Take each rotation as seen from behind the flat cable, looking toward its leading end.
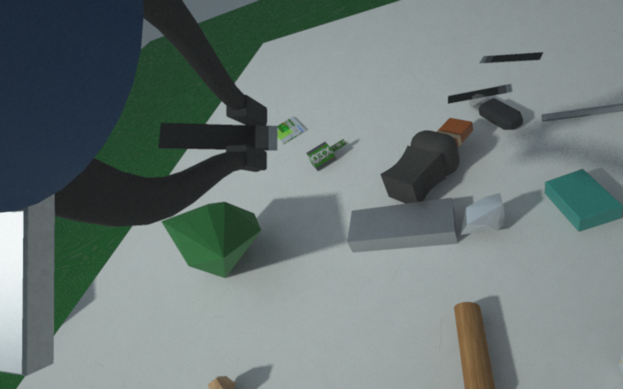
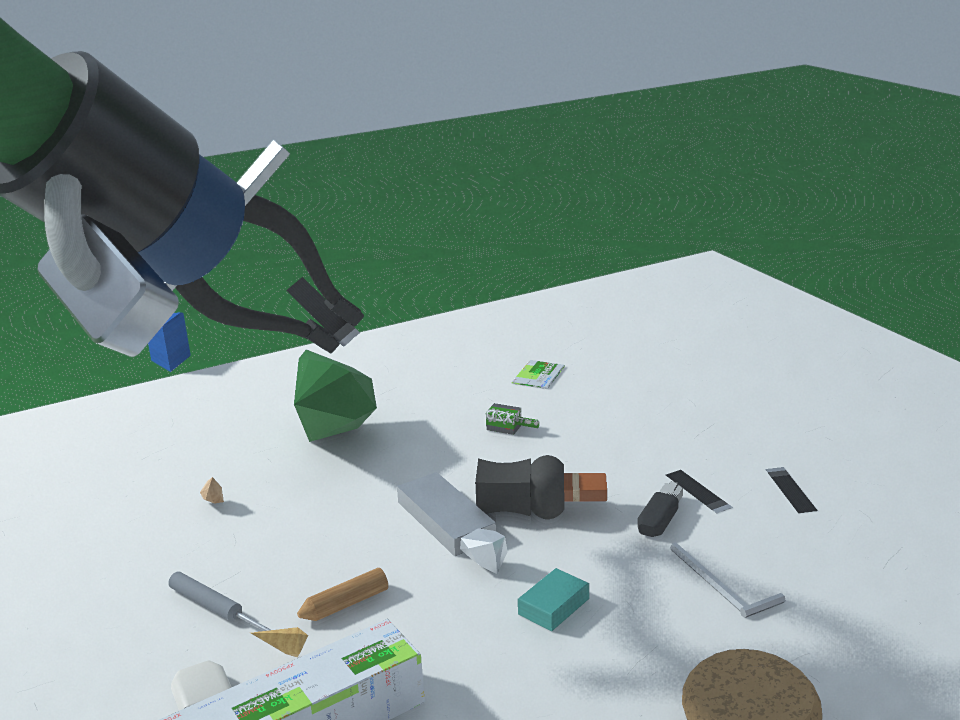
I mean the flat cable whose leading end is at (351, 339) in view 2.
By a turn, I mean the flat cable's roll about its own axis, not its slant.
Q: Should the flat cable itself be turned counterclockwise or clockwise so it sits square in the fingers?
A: clockwise

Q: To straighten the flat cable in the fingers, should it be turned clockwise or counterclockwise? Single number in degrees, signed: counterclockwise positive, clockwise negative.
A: -18
